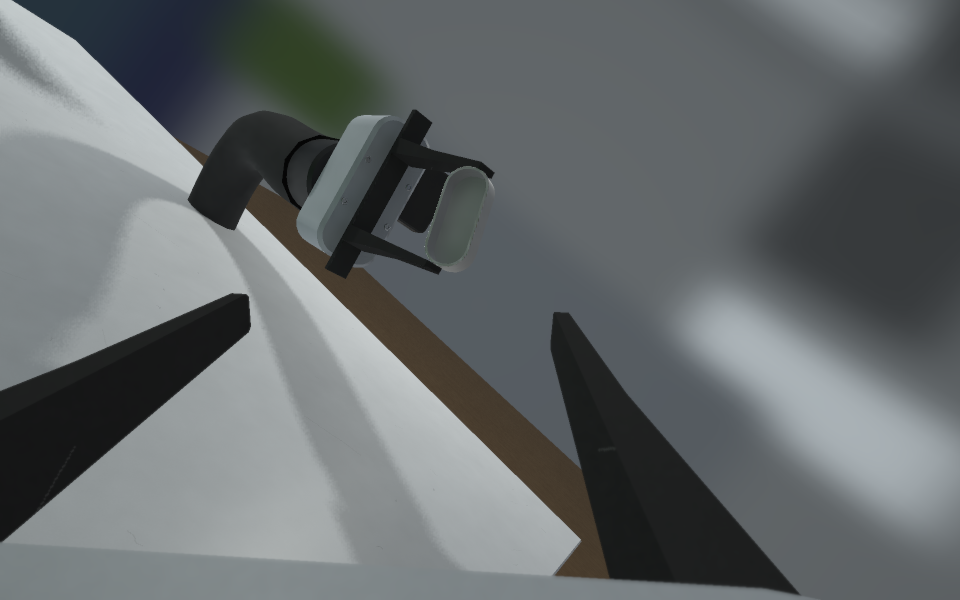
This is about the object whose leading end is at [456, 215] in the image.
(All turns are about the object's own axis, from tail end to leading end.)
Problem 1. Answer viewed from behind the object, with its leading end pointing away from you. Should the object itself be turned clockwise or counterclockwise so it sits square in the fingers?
Counterclockwise

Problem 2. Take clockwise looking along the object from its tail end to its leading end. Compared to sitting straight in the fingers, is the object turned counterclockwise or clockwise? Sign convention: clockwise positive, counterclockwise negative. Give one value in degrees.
12

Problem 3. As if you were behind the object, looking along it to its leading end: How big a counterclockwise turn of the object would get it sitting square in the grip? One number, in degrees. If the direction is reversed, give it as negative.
12
